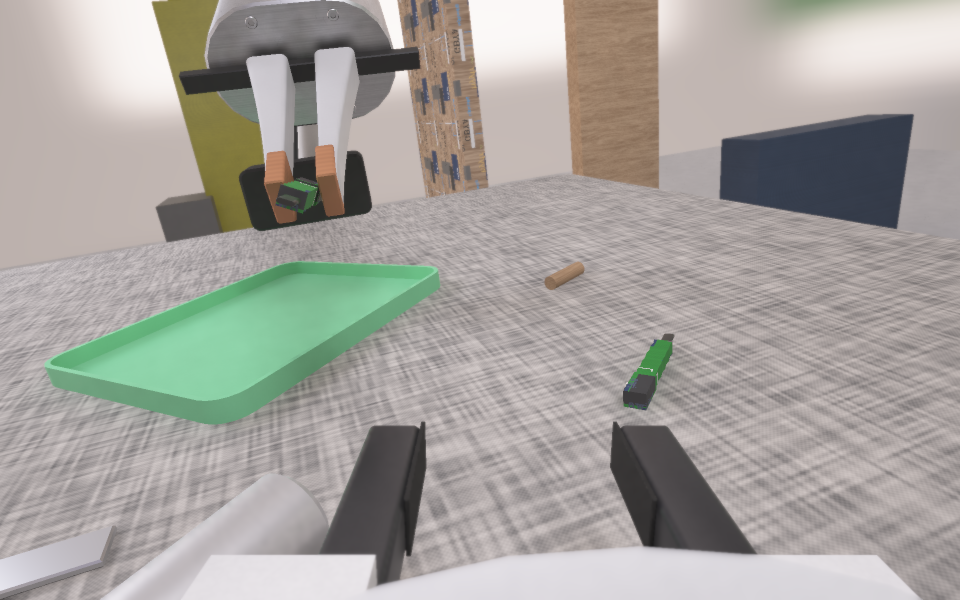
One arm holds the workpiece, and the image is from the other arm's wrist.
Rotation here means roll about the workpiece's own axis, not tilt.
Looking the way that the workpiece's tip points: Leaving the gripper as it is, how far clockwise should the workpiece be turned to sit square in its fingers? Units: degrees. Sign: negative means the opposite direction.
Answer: 26.0
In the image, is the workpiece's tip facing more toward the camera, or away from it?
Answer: Toward
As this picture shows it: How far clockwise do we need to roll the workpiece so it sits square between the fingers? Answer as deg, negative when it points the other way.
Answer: -26.0
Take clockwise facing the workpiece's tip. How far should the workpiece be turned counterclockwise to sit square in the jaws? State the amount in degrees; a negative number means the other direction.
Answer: 26.0
